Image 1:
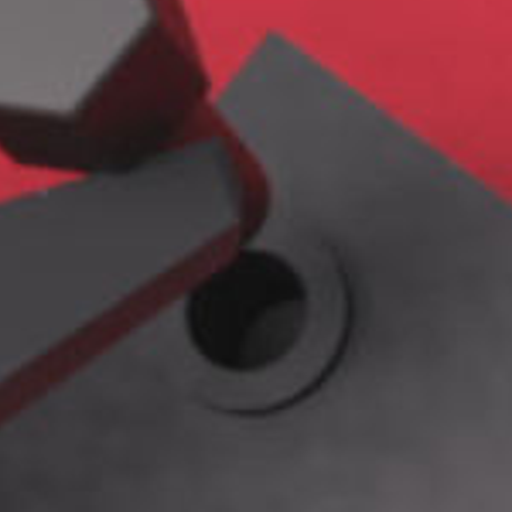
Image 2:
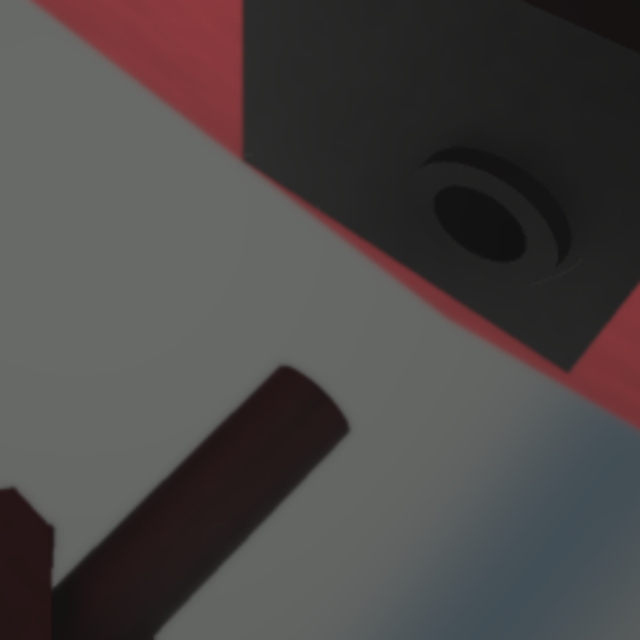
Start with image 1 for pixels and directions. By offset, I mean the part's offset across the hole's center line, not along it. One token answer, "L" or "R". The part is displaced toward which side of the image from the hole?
R
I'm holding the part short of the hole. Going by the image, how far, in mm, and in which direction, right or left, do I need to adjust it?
5.3 mm, left
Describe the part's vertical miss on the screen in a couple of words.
Too far up
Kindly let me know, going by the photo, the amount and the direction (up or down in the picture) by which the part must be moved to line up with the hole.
Down, 3.3 mm
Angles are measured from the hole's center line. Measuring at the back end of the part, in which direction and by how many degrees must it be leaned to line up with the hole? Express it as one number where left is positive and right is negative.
+2.7°
